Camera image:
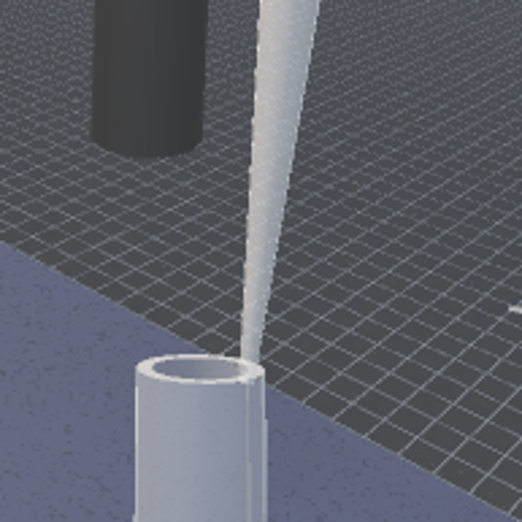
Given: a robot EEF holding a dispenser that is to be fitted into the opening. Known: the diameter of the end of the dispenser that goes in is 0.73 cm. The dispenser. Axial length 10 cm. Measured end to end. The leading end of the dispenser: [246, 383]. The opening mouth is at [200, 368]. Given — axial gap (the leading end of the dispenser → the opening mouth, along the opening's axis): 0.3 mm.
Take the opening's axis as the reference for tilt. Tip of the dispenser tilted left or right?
Left

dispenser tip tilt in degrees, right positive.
-8

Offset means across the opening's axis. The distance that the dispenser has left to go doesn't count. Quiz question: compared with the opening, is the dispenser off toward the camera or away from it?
Toward it

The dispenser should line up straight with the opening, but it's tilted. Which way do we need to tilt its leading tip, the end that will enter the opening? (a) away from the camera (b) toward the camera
a

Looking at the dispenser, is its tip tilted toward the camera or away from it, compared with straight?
toward
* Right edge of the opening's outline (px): [249, 369]
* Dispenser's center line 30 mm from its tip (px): [280, 81]
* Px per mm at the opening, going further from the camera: 2.1
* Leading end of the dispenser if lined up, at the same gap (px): [200, 365]
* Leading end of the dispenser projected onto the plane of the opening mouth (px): [246, 386]
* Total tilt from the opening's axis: 11°
